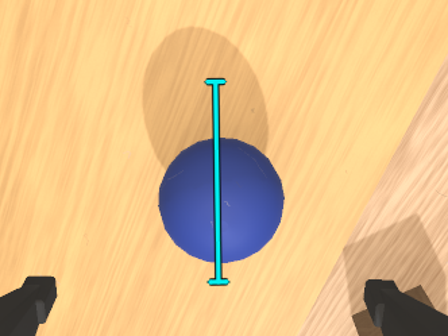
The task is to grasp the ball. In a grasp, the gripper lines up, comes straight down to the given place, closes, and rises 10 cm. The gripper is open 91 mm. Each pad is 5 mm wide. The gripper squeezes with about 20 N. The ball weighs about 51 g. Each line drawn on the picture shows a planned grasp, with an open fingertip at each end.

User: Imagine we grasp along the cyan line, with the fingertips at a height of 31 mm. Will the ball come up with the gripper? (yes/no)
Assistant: yes
